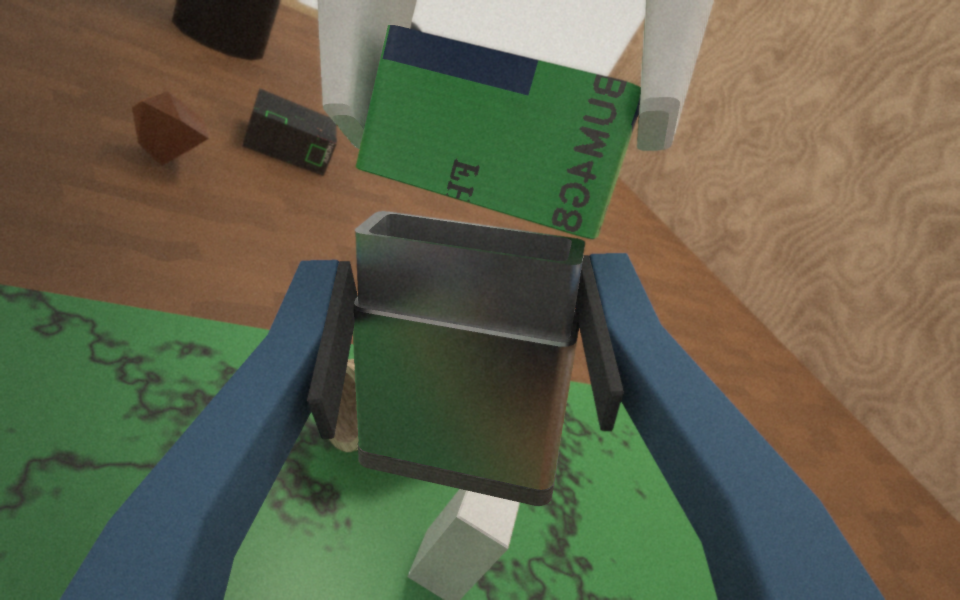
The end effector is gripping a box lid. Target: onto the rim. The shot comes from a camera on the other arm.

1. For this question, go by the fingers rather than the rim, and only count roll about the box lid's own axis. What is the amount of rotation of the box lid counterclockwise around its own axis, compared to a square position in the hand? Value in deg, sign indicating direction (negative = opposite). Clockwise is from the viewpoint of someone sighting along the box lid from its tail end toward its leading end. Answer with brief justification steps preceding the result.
Across its leading end, its midline runs from [368, 170] to [596, 239]
Square in the fingers, that would run from [367, 170] to [596, 239]
So it's rolled about 1° clockwise
So: -1
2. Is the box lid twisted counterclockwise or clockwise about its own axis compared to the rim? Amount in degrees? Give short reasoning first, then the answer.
Across its leading end, its midline runs from [368, 170] to [596, 239]
Matched to the rim, that would run from [363, 169] to [596, 238]
So it's rolled about 5° clockwise
So: Clockwise, 5°
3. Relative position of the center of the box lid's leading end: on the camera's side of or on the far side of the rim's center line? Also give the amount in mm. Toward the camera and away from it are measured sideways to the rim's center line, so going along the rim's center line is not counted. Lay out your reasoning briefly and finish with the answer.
Leading end at [477, 203], rim at [470, 235]
Gap along the axis ≈ 5.6 mm
Pushed straight on, it lands at [475, 229]
Its miss has a component of 6.8 px away from the camera
Scale that way ≈ 1.82 px/mm
Offset = 6.8 / 1.82 = 3.7 mm
So: Far side, 3.7 mm
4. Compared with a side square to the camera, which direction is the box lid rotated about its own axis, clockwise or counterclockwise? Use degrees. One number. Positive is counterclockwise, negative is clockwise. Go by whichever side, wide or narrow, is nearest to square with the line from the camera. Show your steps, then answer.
Across its leading end, its midline runs from [368, 170] to [596, 239]
Square to the camera, that would run from [357, 168] to [594, 236]
So it's rolled about 15° clockwise
So: -15
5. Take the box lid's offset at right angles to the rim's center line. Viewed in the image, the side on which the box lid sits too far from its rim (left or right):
Right
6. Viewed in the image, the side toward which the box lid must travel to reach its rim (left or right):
Left
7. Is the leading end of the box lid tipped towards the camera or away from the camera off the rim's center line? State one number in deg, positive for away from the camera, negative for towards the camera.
-16
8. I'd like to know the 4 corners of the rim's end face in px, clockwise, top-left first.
[351, 232], [378, 210], [586, 239], [581, 266]
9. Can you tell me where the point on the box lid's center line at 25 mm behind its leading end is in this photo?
[512, 75]
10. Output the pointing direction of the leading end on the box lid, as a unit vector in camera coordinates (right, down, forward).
[-0.27, 0.94, 0.21]
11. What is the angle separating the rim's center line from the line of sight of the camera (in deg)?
68°
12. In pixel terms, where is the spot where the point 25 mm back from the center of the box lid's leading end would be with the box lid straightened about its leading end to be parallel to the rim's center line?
[485, 69]
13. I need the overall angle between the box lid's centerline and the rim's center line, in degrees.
20°
